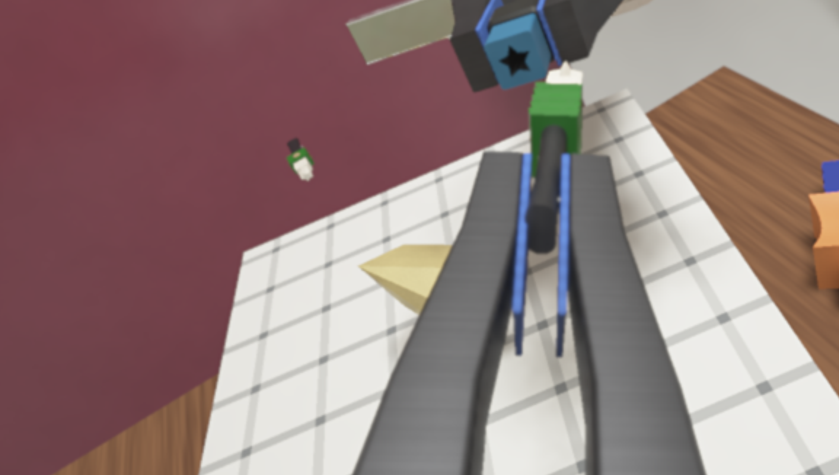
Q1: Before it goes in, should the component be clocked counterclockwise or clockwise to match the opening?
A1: counterclockwise
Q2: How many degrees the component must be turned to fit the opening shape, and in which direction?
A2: 19° counterclockwise
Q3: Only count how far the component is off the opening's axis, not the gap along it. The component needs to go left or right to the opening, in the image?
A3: Left
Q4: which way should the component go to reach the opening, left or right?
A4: left
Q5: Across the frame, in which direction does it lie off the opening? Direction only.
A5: right
